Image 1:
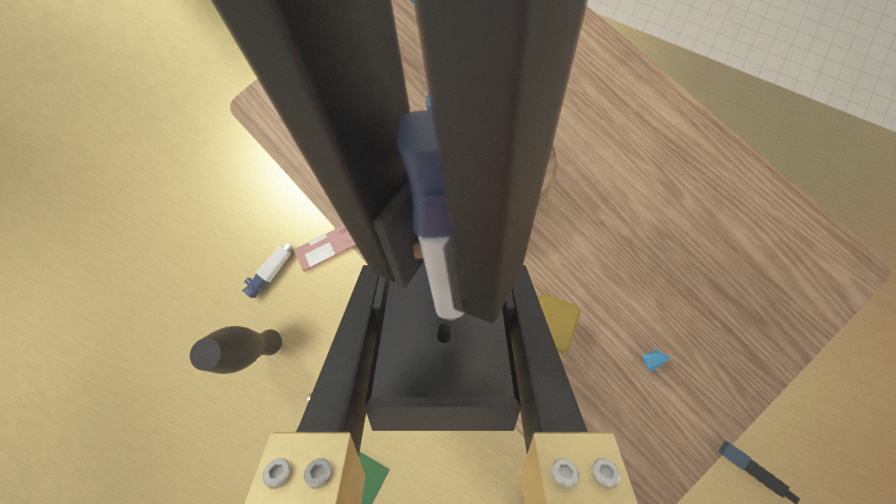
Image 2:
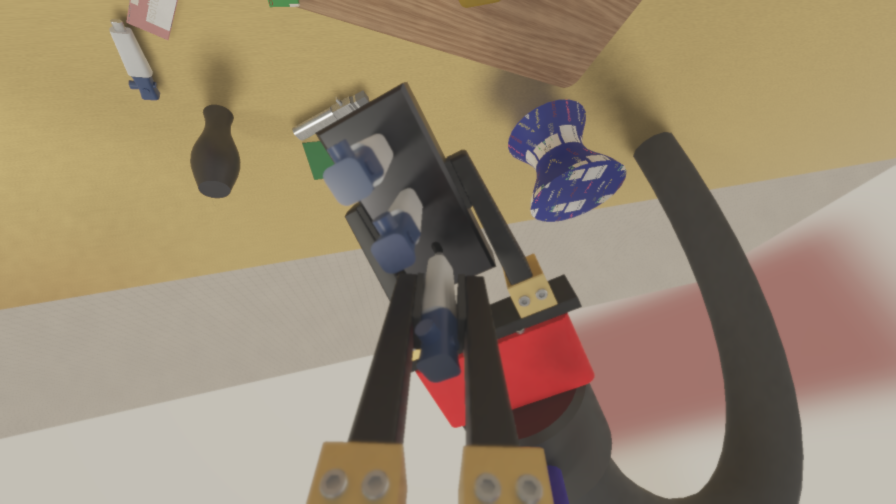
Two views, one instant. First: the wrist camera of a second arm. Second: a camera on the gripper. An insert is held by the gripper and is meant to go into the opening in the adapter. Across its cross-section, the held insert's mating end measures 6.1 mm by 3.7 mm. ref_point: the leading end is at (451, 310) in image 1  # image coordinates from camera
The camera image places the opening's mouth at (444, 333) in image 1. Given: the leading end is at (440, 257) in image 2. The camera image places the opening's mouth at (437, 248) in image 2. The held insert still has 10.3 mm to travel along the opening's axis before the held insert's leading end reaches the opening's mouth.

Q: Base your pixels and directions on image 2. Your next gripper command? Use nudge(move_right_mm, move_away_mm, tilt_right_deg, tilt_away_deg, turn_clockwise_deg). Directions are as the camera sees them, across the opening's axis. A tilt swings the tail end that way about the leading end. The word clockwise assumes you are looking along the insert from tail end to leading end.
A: nudge(-1.8, 0.8, -2, -9, 1)

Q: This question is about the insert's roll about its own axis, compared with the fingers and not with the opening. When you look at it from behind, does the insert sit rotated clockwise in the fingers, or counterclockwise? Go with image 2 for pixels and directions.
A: counterclockwise

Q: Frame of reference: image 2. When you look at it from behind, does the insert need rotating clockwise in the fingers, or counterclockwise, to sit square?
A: clockwise
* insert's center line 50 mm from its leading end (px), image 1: (435, 150)
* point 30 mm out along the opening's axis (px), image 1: (443, 255)
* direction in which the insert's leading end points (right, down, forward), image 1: [0.06, 0.63, 0.77]
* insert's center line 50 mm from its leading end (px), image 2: (439, 358)
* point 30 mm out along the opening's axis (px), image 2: (434, 284)
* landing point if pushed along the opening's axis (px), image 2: (441, 247)
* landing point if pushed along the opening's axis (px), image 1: (450, 333)
